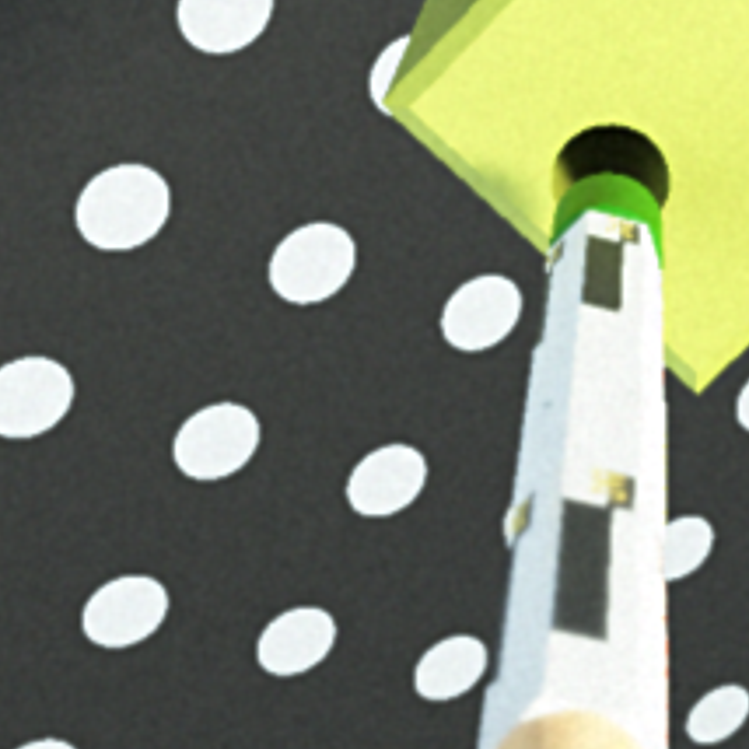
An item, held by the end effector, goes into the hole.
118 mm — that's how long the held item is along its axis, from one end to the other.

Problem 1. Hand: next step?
It's lined up and straight, so slide it straight in.
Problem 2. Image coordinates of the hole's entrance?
[610, 181]
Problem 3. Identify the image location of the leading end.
[607, 223]
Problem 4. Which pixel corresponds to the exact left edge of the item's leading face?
[564, 221]
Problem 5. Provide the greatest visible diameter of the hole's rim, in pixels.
120 px
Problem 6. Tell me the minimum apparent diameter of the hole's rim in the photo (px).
115 px
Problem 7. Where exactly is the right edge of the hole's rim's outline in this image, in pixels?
[670, 185]
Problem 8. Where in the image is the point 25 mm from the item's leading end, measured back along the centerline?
[601, 315]
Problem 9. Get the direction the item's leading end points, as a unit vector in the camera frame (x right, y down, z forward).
[0.02, -0.33, 0.95]
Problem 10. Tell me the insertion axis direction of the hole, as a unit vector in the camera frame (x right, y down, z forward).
[0.02, -0.33, 0.95]
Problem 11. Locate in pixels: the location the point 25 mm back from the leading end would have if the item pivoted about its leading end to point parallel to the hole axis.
[601, 315]
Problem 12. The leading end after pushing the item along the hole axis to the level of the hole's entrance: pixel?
[610, 181]
